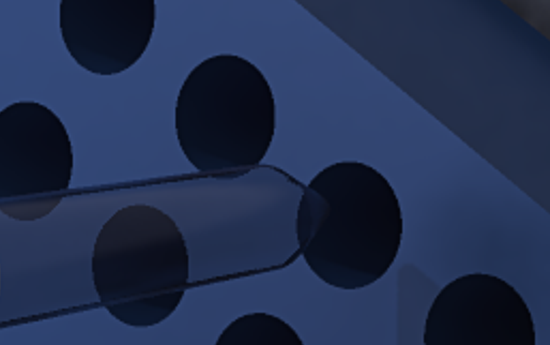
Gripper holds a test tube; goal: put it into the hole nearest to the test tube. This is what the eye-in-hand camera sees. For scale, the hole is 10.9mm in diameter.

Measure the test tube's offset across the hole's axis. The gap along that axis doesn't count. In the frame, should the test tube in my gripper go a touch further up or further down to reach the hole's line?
down
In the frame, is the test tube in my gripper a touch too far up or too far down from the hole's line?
up
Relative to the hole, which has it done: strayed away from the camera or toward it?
toward
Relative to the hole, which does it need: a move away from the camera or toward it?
away
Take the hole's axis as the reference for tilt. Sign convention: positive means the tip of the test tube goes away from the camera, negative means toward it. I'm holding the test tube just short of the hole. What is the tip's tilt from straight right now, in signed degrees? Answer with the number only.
5
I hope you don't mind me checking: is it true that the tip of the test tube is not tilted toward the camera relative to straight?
Yes
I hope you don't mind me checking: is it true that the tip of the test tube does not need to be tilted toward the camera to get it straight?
No
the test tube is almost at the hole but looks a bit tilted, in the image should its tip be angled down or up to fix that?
its tip should be angled down.
